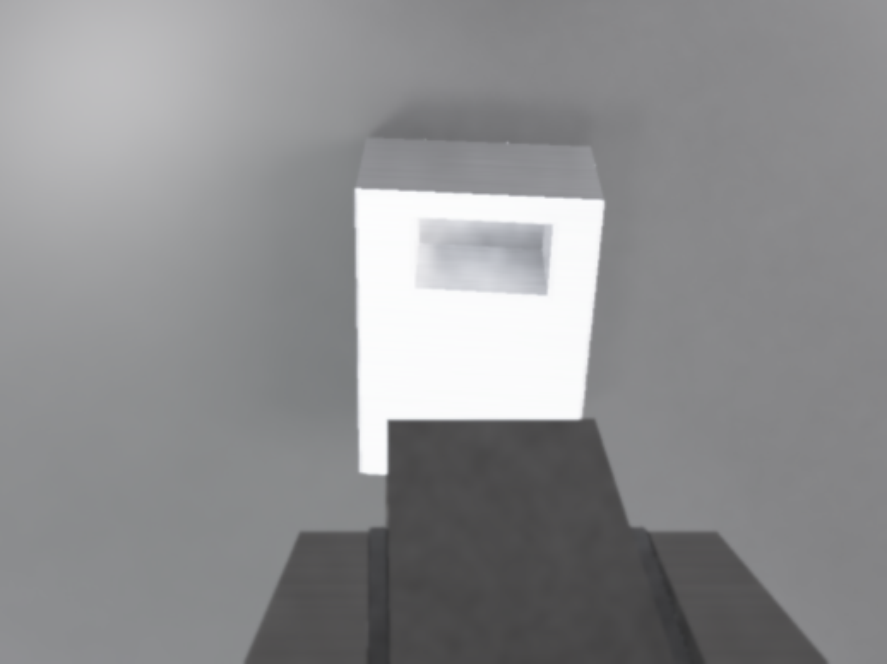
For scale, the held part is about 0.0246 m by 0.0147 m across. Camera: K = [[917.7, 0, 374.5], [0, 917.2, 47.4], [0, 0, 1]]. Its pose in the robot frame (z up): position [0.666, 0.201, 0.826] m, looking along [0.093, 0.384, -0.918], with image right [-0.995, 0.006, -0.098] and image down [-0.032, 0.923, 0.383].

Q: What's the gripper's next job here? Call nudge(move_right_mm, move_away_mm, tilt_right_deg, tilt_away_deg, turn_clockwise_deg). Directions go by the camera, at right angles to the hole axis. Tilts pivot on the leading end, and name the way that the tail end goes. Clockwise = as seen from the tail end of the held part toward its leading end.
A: nudge(-0.2, 20.0, -6, 4, 0)

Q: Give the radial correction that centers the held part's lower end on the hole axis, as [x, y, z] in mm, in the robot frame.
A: [-0.8, 20.0, 0.0]

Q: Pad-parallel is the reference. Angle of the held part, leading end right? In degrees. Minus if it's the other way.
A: 0

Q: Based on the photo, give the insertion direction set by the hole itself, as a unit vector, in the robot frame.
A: [0.00, 0.00, -1.00]

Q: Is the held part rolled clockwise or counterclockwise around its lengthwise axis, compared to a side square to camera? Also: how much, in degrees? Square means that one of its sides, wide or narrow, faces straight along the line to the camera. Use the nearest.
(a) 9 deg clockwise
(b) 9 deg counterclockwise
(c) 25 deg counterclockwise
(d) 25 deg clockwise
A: a

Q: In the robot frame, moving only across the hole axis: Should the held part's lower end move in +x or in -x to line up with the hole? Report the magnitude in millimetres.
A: -x, 1 mm

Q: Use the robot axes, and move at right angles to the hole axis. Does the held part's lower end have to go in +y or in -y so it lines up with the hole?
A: +y
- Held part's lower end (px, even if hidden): (486, 460)
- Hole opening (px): (482, 260)
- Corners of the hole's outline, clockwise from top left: (414, 220), (554, 227), (548, 299), (413, 291)
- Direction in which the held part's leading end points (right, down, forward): [0.00, -0.32, 0.95]
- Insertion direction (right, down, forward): [0.10, -0.38, 0.92]
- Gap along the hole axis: 69 mm
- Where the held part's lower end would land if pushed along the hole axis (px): (481, 172)
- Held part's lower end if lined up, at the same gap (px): (487, 576)
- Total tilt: 7 deg
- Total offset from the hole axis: 20 mm
